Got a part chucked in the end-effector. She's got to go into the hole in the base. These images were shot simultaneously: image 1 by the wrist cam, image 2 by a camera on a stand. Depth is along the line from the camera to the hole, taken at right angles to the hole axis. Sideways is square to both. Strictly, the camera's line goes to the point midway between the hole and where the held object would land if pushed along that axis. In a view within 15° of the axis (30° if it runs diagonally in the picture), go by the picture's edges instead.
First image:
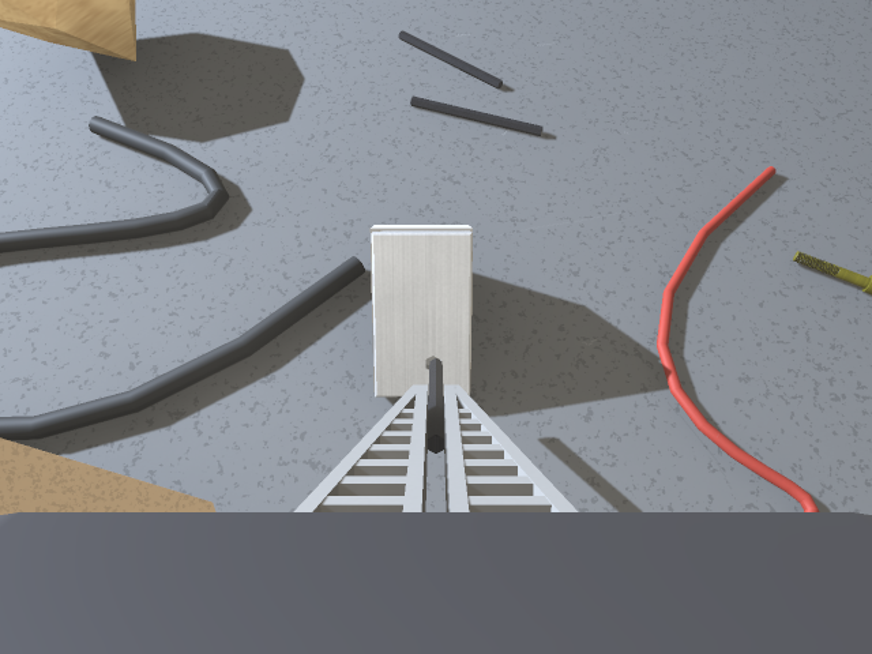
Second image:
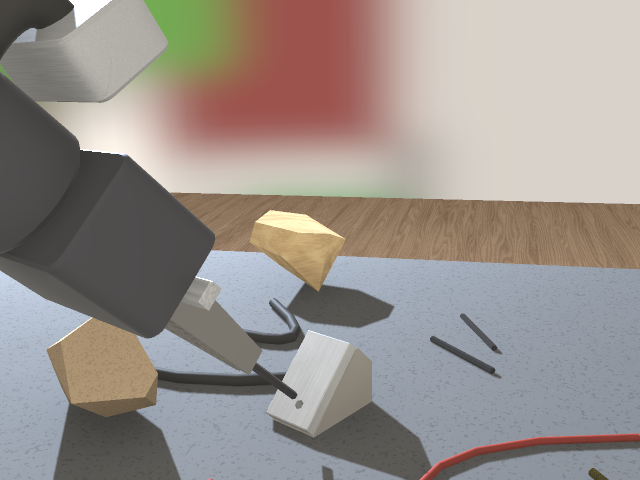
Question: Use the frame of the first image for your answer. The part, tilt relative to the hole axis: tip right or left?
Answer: Right
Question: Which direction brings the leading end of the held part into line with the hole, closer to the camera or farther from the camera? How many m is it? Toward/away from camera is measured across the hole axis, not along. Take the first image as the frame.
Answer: Farther, 0.002 m
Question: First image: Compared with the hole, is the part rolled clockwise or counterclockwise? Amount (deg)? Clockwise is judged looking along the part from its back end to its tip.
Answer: 0.0 degrees
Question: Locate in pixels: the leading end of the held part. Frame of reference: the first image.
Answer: (435, 364)
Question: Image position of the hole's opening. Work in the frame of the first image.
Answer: (433, 363)
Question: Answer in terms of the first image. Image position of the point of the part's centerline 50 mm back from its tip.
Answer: (435, 433)
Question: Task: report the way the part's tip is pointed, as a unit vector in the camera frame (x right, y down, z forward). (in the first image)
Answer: [0.00, -0.22, 0.98]
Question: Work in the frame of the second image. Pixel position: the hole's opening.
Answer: (299, 404)
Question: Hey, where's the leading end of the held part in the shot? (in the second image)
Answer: (294, 395)
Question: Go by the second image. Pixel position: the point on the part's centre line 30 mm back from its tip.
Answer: (259, 370)
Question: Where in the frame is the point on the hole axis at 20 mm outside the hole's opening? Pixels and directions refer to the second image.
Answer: (277, 388)
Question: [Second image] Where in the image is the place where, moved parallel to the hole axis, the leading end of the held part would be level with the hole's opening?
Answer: (301, 401)
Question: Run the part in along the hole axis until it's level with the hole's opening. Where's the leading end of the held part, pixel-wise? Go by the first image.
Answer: (435, 357)
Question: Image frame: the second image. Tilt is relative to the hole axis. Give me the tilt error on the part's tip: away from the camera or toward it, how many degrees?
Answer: Toward the camera, 1.6°
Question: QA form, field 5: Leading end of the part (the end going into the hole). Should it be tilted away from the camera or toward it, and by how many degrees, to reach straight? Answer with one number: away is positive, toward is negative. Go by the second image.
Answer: 1.6°
